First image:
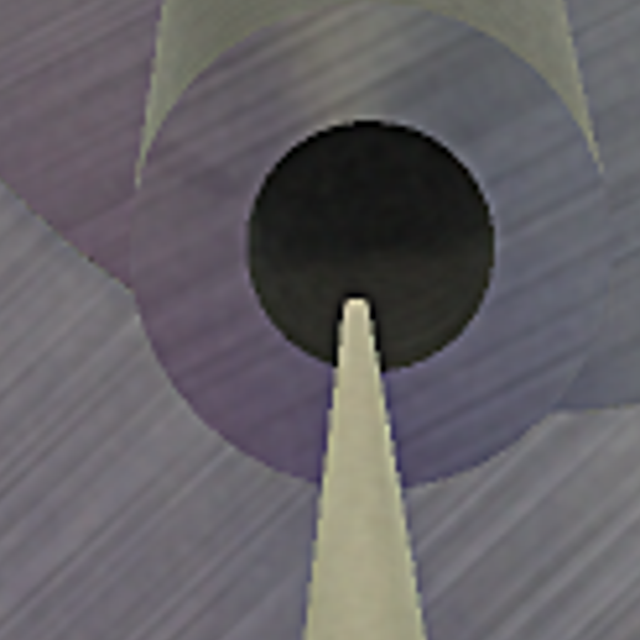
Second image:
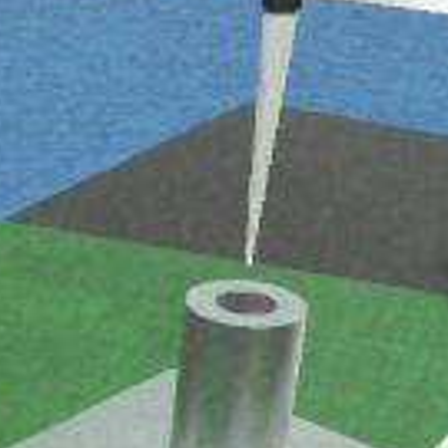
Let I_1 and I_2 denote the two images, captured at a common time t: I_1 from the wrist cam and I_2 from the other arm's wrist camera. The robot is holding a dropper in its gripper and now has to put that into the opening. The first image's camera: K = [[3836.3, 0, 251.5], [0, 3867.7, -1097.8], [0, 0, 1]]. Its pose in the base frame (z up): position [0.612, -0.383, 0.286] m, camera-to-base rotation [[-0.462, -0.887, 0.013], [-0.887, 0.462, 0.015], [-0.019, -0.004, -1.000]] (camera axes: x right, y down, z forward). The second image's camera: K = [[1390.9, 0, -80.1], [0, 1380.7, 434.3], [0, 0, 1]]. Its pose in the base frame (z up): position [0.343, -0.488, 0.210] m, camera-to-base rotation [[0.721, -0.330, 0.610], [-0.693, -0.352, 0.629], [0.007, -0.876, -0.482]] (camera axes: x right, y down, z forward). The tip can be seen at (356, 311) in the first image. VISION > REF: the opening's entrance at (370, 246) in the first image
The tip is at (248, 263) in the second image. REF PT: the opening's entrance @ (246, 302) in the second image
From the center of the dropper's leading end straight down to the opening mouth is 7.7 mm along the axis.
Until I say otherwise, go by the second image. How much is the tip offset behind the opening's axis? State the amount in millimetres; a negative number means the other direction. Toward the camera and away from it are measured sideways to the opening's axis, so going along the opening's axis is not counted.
0

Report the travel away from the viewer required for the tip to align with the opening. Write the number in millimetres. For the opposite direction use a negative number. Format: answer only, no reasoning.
0
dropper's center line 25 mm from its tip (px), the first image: (362, 547)
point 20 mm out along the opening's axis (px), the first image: (376, 412)
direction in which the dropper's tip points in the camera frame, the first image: [0.02, 0.00, 1.00]
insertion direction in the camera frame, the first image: [0.02, 0.00, 1.00]
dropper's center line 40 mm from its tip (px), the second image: (275, 48)
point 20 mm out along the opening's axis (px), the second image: (259, 202)
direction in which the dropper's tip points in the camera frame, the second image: [-0.01, 0.88, 0.48]
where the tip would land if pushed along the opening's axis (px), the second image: (243, 301)
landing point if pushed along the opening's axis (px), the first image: (355, 251)

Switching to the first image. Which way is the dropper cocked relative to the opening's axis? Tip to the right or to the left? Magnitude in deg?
0°
